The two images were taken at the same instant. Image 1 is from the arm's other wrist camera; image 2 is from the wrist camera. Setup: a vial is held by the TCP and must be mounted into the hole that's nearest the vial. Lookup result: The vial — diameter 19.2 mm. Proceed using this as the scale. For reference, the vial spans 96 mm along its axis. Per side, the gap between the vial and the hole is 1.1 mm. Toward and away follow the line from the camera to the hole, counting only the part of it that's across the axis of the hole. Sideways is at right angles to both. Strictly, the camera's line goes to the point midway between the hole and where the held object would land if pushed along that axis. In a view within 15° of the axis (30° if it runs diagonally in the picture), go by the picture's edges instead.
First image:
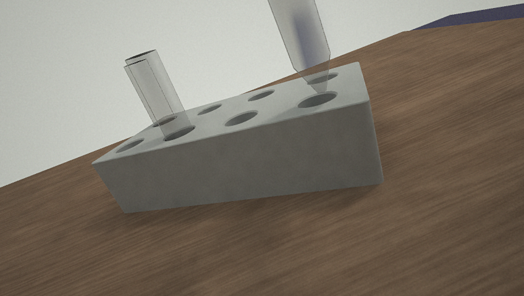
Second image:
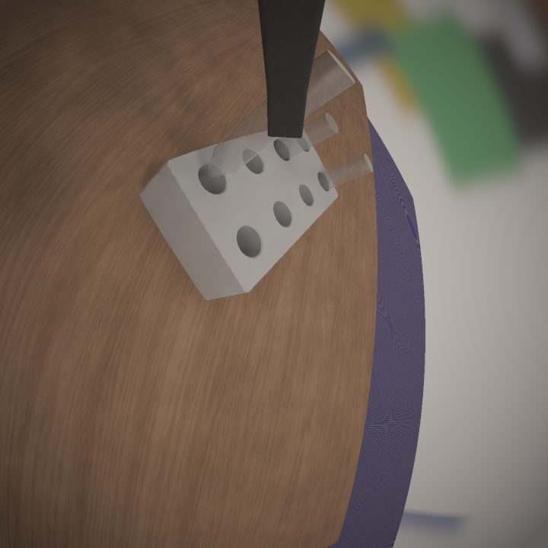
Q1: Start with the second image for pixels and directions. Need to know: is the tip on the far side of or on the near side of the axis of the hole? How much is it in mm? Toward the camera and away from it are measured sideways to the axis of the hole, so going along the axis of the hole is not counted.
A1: Near side, 3.9 mm
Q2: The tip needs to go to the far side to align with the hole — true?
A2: Yes
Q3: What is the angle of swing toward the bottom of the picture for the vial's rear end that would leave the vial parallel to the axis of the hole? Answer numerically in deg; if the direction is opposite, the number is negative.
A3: +6
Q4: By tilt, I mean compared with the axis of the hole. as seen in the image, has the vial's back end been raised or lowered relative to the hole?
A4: it's been raised.
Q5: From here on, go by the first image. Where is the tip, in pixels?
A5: [322, 91]
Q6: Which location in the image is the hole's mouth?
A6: [316, 99]
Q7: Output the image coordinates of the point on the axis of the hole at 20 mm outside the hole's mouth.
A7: [306, 62]
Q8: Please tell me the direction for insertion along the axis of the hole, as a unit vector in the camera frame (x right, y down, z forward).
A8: [0.32, 0.87, 0.38]
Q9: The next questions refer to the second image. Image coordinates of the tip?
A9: [210, 173]
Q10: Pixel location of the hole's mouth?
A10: [213, 178]
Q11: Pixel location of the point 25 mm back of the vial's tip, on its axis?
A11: [236, 149]
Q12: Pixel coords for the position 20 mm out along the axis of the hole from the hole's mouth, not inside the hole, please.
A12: [233, 163]
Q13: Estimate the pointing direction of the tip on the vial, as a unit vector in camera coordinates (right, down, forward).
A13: [-0.70, 0.31, 0.64]
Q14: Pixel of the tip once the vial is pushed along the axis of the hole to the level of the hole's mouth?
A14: [206, 176]
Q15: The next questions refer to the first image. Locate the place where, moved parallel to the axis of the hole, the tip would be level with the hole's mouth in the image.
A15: [323, 98]
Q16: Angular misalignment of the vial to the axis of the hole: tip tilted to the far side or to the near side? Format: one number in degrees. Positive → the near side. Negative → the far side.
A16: -6
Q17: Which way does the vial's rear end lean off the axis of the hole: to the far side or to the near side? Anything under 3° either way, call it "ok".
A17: Near side
